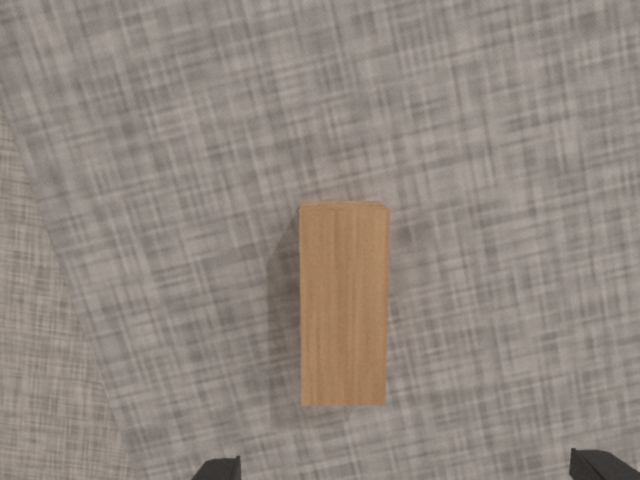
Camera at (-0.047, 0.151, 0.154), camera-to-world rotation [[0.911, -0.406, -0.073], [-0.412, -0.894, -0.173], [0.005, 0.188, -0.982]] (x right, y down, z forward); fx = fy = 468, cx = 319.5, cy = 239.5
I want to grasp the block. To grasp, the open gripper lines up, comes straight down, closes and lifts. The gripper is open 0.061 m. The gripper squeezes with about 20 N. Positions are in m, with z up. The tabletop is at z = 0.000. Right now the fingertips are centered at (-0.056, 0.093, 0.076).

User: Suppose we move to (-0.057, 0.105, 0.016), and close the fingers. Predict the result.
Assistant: It's held firmly, and lifts cleanly.
